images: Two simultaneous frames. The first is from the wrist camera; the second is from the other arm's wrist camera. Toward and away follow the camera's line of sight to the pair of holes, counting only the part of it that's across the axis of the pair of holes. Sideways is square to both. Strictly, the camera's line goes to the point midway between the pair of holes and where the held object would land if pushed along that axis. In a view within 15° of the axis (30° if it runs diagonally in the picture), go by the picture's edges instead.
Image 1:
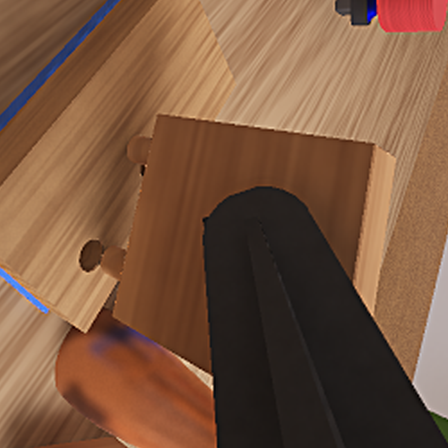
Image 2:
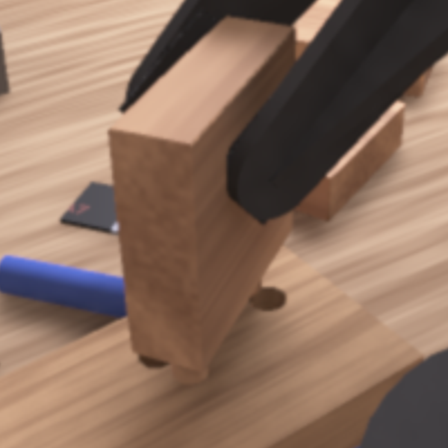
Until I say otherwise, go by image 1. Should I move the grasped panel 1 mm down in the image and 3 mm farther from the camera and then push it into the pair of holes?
Not yet. Twist the grasped panel 31° clockwise, as seen from its back end. Then make that move, and guide it straight in.
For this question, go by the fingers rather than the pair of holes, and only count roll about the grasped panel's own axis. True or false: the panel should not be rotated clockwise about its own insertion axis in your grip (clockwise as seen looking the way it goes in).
False
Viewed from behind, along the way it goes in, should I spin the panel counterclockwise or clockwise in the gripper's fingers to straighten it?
clockwise
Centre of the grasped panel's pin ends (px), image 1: (122, 202)
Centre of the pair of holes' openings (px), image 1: (122, 207)
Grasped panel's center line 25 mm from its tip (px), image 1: (185, 224)
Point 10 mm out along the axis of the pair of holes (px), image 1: (145, 215)
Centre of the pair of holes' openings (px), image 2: (213, 325)
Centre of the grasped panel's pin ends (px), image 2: (219, 327)
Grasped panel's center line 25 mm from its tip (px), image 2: (216, 249)
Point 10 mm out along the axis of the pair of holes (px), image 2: (212, 296)
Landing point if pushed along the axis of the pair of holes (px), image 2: (219, 332)
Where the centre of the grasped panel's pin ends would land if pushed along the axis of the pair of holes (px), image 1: (119, 201)
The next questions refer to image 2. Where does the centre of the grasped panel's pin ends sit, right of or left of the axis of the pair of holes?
Right
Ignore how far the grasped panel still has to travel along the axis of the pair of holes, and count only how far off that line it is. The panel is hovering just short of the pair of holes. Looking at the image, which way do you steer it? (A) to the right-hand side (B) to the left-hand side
B
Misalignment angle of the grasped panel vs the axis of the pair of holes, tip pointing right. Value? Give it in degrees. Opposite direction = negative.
0
